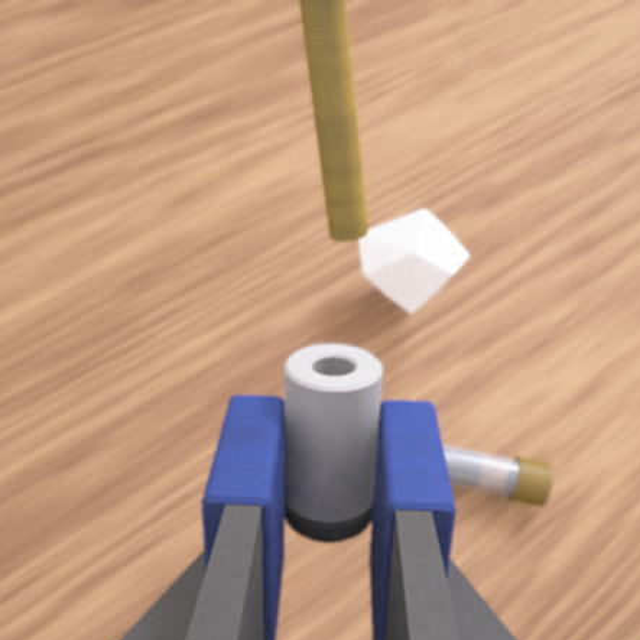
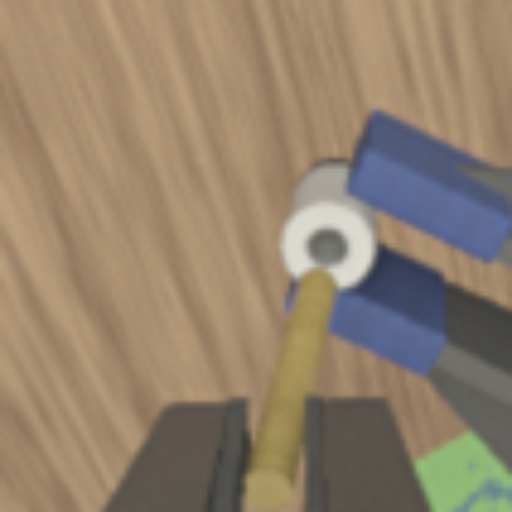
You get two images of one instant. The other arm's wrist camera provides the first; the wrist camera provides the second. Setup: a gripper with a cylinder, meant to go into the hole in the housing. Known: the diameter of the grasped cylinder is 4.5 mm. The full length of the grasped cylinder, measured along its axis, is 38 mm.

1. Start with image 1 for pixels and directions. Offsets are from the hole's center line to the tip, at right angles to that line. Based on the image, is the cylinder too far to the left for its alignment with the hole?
No

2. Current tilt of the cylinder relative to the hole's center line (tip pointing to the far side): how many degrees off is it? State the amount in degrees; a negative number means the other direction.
1

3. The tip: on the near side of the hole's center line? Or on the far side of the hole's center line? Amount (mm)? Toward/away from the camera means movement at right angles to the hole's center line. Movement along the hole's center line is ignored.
far side, 1 mm

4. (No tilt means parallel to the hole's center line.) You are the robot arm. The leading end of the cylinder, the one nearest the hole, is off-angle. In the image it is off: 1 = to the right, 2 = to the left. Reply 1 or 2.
1

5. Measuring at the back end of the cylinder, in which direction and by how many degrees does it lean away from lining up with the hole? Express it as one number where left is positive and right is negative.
+9°
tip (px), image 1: (349, 234)
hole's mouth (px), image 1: (333, 364)
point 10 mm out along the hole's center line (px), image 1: (336, 288)
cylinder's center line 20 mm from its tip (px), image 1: (327, 47)
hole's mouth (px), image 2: (327, 248)
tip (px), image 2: (317, 284)
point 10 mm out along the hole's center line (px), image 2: (321, 276)
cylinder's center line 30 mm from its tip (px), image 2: (279, 439)
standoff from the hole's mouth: 16 mm
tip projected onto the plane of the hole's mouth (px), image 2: (326, 238)
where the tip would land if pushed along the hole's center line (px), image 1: (343, 362)
